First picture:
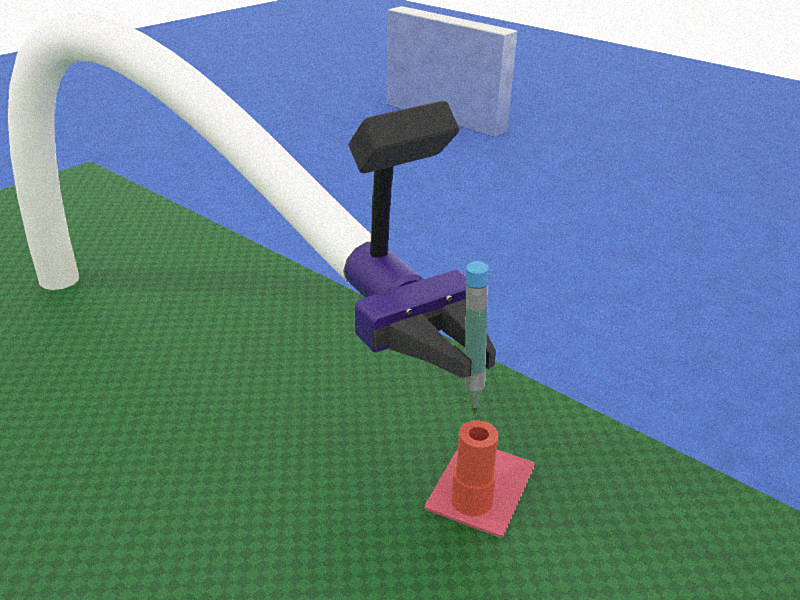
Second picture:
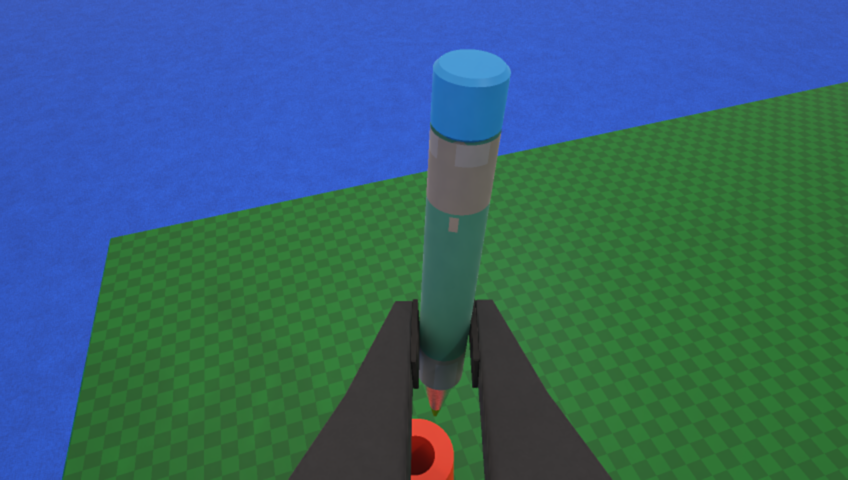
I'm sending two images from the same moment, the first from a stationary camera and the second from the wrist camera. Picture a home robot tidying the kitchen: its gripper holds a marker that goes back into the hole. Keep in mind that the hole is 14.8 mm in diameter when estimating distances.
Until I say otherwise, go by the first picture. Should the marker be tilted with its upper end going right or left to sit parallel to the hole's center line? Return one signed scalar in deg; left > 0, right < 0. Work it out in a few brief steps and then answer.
Lower end at [474, 413]
50 mm back along its center line: [475, 357]
If it were straight, that would be at [480, 356]
The difference has a component of 4.4 px left
At about 1.52 px/mm, that's 4.4 / 1.52 = 2.9 mm
Its upper end leans asin(2.9 / 50) = 3° that way, so its lower end points right
So: -3
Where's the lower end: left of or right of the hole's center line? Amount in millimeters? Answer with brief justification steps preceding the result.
Lower end at [474, 413], hole at [478, 433]
Gap along the axis ≈ 25.0 mm
Pushed straight in, it lands at [471, 439]
Its miss has a component of 6.2 px left
Scale that way ≈ 1.4 px/mm
Offset = 6.2 / 1.4 = 4.4 mm
So: left, 4.4 mm
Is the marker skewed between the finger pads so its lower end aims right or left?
right
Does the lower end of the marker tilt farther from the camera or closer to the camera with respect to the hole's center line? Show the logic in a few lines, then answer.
If it were straight, the marker would be seen about 49° from end-on
It's seen about 46° from end-on
Its upper end leans 49 - 46 = 3° closer to the camera, so its lower end points farther from the camera
So: farther
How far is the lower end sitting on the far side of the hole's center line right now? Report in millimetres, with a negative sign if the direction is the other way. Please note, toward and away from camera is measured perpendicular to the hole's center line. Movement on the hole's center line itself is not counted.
-6.9
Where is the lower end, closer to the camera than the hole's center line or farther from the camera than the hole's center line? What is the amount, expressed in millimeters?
closer, 6.9 mm
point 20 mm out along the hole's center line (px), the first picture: [481, 412]
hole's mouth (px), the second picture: [414, 455]
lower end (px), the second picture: [435, 414]
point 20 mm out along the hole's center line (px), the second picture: [412, 428]
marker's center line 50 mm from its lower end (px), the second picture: [444, 322]
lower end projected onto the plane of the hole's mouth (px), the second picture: [436, 448]
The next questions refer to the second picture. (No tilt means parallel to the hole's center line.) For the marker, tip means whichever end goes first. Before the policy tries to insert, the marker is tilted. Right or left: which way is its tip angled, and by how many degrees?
Left, 4 degrees
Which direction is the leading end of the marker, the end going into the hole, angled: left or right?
left
